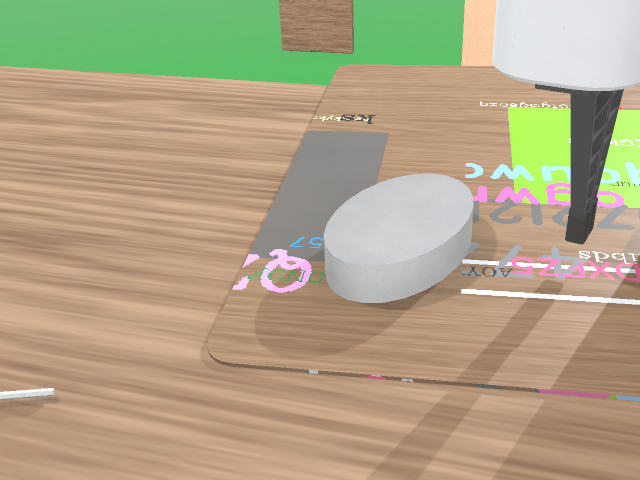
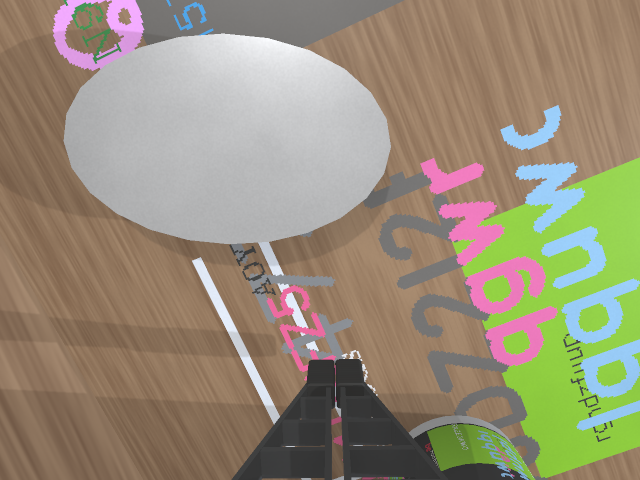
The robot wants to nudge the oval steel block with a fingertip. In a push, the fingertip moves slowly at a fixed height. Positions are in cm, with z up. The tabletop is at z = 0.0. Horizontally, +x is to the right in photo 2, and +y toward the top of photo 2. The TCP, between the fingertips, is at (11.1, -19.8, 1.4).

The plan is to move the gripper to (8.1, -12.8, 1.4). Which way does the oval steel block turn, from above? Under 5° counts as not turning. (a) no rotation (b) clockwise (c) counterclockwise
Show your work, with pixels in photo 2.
The push goes from (335, 370) to (241, 168).
In photo 2, it goes mostly up.
The center of mass is at (233, 144).
The push's line passes through the center of mass.
Pushing up, through the center of mass, slides it with almost no turn.
Answer: a

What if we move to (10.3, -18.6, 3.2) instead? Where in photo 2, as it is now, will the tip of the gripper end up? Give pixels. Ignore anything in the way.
(310, 364)
